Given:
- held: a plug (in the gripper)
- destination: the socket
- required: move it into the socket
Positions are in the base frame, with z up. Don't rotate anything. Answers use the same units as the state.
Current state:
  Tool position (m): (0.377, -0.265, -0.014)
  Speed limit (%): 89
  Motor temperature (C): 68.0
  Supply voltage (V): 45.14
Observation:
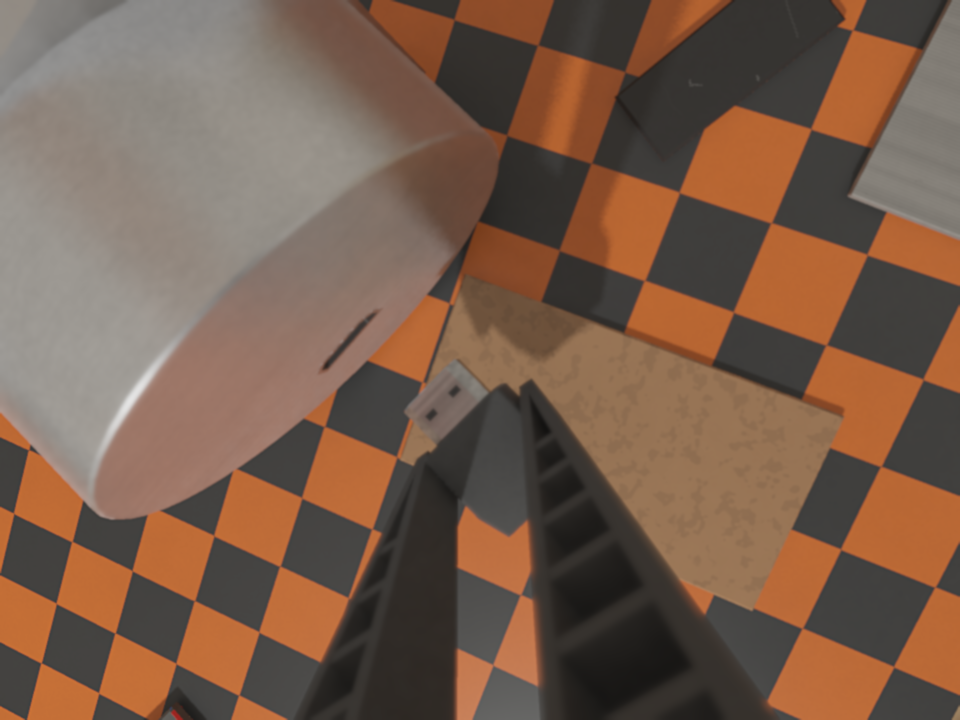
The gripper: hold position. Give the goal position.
(0.377, -0.265, -0.014)
